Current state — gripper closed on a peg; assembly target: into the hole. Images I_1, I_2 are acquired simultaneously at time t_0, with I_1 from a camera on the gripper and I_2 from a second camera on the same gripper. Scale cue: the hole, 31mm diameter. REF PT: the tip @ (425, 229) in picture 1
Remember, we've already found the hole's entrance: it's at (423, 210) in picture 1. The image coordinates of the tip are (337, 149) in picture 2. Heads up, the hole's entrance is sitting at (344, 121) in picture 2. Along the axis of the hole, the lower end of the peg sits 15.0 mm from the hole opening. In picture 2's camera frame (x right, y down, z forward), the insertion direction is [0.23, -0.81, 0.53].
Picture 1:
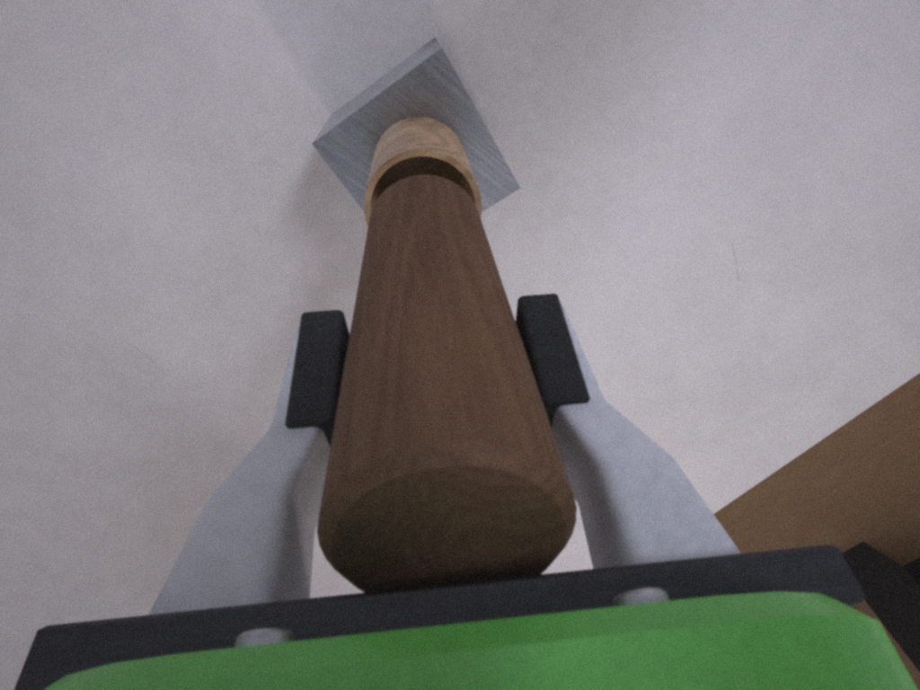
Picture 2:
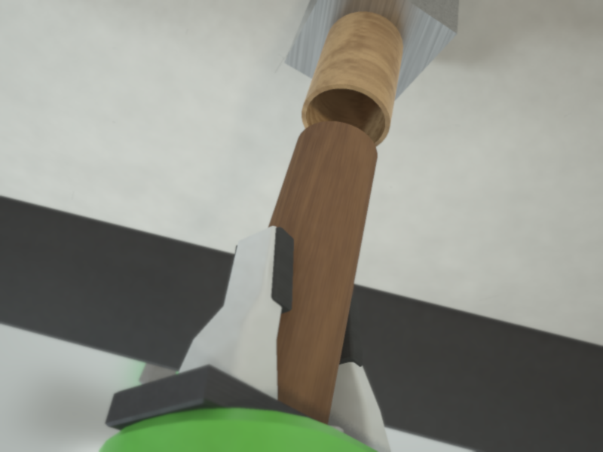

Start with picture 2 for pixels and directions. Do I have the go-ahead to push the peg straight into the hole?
Yes. It's lined up and straight, so guide it straight in.

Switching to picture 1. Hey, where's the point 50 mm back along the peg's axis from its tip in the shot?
(433, 328)

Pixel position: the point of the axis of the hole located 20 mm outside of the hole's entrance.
(425, 236)

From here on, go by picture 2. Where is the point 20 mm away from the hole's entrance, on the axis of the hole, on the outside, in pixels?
(335, 159)

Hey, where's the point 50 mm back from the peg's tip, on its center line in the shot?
(306, 266)

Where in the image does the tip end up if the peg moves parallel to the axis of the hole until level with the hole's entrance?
(344, 121)

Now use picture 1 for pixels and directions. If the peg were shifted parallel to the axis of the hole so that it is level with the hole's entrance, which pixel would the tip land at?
(423, 209)
